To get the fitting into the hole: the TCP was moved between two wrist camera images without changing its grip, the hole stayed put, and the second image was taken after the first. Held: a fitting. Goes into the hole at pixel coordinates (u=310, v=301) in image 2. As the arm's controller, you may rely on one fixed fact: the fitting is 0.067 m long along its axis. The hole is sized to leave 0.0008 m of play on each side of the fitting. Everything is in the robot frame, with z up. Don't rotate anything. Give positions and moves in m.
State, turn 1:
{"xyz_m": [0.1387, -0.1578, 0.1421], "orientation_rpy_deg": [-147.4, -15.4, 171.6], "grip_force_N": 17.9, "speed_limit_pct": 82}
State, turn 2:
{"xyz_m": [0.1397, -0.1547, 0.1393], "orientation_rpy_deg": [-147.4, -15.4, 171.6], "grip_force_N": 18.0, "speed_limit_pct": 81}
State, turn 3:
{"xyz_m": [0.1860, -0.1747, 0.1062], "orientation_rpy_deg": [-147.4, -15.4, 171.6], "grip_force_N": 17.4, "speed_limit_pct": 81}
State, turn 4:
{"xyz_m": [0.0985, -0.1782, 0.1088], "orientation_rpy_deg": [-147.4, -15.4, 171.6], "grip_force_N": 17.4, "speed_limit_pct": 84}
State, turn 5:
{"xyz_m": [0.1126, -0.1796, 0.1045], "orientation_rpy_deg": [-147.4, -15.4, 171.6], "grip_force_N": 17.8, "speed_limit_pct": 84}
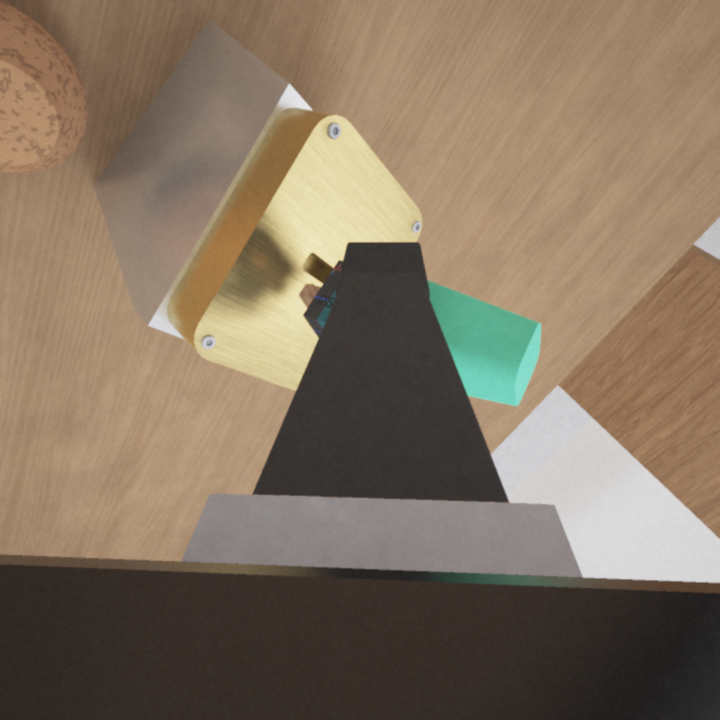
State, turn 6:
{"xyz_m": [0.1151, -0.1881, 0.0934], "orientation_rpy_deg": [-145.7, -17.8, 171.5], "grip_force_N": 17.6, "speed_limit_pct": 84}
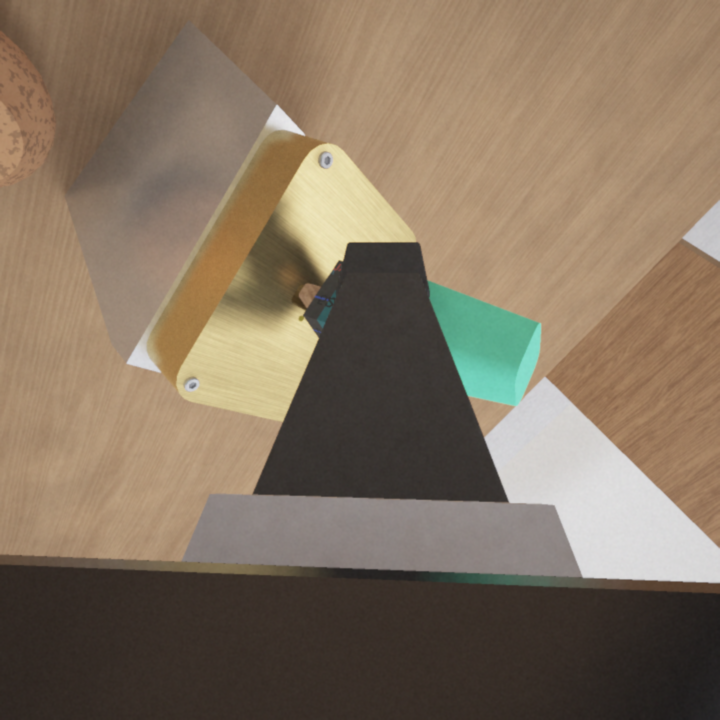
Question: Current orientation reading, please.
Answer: [-145.7, -17.8, 171.5]
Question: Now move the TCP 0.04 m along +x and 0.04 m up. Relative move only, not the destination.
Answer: [0.0400, 0.0000, 0.0400]
